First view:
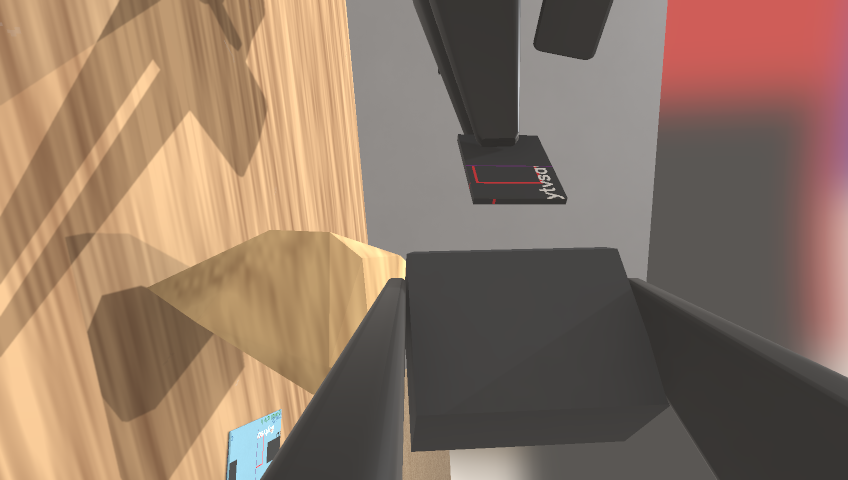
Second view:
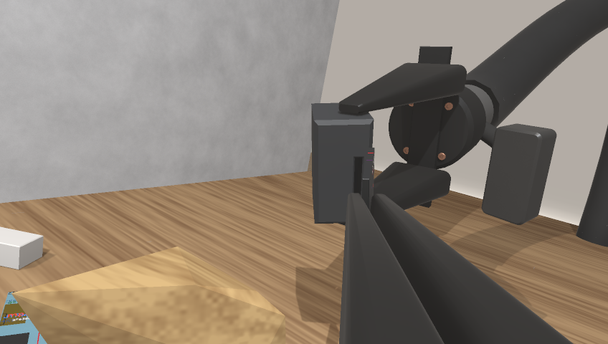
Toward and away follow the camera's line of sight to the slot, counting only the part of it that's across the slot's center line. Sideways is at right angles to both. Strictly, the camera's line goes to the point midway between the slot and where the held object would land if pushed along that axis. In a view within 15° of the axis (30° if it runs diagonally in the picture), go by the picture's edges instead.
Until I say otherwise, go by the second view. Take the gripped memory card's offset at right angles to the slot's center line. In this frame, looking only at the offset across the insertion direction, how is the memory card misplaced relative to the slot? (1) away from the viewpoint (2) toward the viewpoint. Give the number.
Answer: 2
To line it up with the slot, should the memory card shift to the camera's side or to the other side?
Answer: the other side
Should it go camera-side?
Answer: No.
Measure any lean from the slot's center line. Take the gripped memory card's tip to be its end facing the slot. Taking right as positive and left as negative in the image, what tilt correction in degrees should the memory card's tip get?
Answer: -12°
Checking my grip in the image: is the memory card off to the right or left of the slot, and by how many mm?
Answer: Right, 6.3 mm
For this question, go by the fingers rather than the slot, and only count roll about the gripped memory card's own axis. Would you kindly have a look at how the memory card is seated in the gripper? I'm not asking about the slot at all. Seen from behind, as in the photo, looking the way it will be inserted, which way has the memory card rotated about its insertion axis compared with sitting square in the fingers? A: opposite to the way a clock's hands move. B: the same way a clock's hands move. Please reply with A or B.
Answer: A
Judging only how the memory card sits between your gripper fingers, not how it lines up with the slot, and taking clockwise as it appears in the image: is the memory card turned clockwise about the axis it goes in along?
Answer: No
